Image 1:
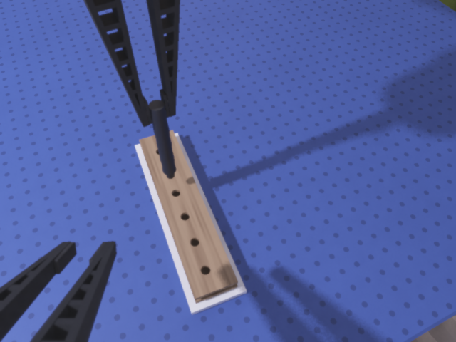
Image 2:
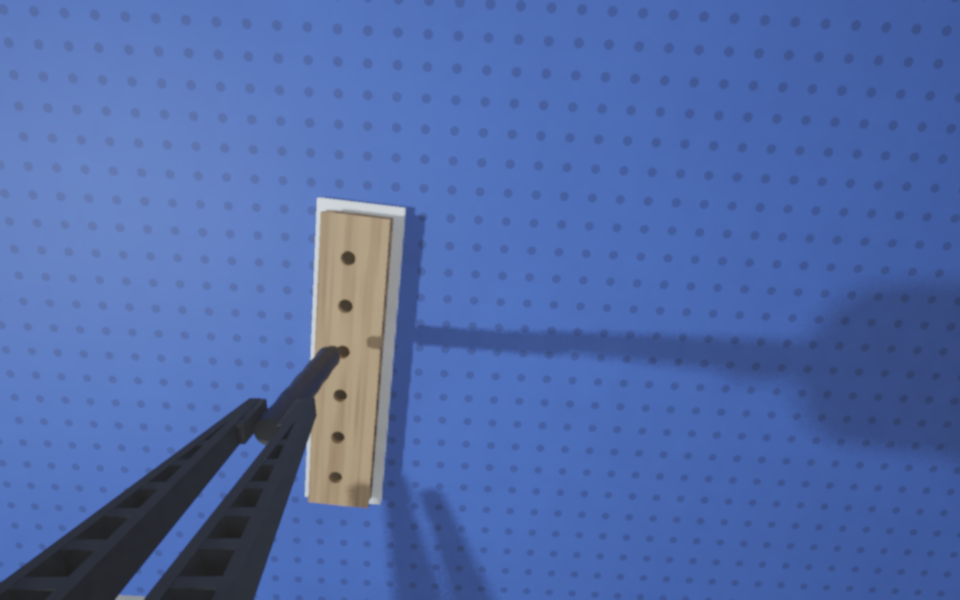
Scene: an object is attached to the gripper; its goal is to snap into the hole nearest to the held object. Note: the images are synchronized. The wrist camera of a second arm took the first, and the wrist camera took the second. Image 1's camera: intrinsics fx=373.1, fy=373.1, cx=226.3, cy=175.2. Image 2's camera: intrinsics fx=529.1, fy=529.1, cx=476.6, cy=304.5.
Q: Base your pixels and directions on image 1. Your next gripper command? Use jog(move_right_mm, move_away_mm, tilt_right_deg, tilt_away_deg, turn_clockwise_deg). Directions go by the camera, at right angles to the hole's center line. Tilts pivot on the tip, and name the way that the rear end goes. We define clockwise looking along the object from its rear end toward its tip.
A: jog(1.5, -5.6, 0, 0, 0)
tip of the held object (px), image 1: (170, 175)
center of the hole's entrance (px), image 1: (176, 192)
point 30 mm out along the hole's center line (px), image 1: (171, 169)
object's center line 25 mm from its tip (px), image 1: (166, 154)
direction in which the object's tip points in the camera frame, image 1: [-0.01, 0.58, 0.81]
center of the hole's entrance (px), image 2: (342, 352)
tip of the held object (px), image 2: (332, 351)
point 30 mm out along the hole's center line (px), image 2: (324, 377)
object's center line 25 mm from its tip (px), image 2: (315, 374)
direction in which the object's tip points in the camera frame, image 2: [0.01, -0.26, 0.97]
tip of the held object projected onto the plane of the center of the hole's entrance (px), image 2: (342, 340)
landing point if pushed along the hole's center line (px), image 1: (172, 187)
